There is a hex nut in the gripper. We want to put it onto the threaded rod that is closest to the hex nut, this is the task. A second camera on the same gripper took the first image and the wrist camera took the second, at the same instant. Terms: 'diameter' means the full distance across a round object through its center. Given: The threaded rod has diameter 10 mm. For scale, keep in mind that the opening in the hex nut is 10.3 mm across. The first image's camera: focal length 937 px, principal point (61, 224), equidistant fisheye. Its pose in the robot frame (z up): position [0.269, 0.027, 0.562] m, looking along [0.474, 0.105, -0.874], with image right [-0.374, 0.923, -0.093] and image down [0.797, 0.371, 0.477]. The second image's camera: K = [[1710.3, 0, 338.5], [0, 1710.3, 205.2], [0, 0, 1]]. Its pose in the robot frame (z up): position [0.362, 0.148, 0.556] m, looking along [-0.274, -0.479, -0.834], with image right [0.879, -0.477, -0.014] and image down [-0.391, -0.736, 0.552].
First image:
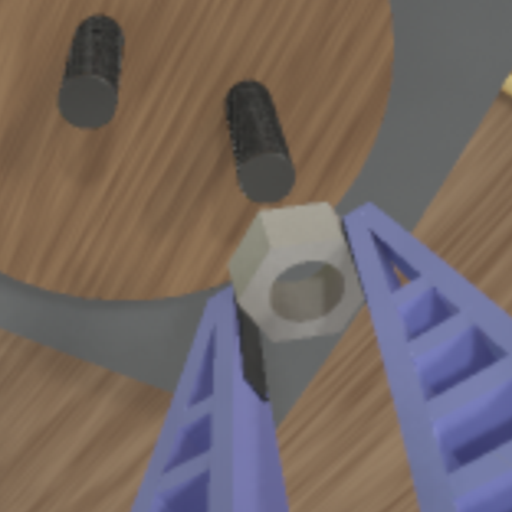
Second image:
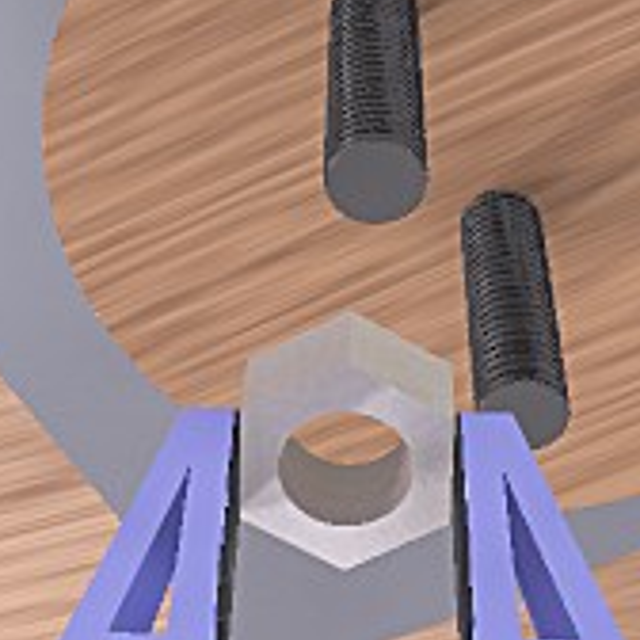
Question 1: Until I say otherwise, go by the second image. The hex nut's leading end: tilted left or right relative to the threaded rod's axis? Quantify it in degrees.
right, 1°
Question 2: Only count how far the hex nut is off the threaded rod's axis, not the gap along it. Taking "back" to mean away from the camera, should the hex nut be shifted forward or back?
forward
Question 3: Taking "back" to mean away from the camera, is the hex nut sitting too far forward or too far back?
too far back
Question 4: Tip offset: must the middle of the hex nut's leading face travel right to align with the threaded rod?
yes
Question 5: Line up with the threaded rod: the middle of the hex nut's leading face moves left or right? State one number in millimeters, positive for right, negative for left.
2.3
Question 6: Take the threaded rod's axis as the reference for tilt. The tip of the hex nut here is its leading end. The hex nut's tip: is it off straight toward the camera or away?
Away, by 9°.
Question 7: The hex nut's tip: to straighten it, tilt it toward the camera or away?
Toward, by 9°.
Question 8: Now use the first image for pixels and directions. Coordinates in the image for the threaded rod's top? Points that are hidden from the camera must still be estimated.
(267, 179)
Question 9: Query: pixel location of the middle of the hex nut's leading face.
(293, 253)
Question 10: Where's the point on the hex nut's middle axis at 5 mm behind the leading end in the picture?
(301, 275)
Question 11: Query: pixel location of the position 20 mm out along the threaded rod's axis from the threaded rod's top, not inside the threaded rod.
(280, 238)
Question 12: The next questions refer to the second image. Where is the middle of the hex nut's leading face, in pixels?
(348, 410)
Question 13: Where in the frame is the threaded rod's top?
(375, 183)
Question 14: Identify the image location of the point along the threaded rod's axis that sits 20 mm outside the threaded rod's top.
(376, 312)
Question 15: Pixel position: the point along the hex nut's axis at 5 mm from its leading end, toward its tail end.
(347, 444)
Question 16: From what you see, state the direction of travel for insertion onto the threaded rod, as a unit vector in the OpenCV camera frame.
[0.01, -0.55, 0.83]
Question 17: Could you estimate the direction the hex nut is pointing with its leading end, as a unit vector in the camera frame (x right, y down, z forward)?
[0.03, -0.42, 0.91]
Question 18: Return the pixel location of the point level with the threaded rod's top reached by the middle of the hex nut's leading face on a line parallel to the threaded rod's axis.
(351, 203)
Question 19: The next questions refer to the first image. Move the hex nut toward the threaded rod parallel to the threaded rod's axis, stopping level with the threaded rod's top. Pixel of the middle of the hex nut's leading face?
(270, 162)
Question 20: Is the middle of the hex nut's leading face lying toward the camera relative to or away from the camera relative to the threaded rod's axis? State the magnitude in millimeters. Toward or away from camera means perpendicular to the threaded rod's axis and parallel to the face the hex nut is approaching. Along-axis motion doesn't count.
toward, 2.9 mm
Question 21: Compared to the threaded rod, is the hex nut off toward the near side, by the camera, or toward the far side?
Toward the near side, 2.9 mm.
